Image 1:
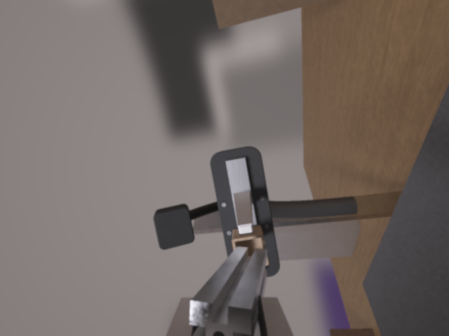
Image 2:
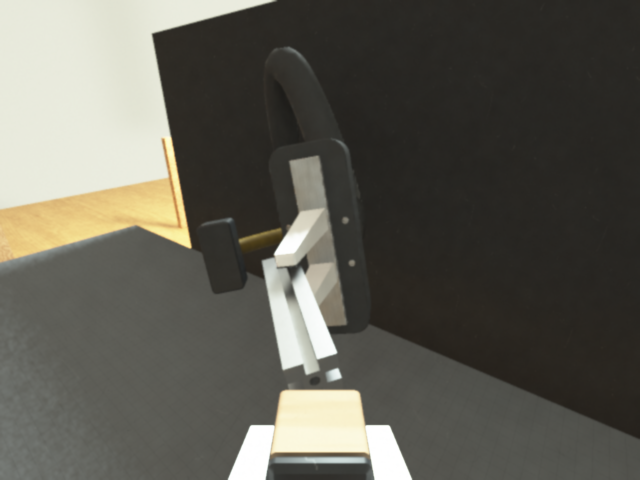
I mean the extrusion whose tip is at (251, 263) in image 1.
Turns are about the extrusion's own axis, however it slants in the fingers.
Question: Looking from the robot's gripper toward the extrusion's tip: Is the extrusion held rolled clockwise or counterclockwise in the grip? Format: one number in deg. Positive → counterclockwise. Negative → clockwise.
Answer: -3
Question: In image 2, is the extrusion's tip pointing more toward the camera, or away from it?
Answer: toward
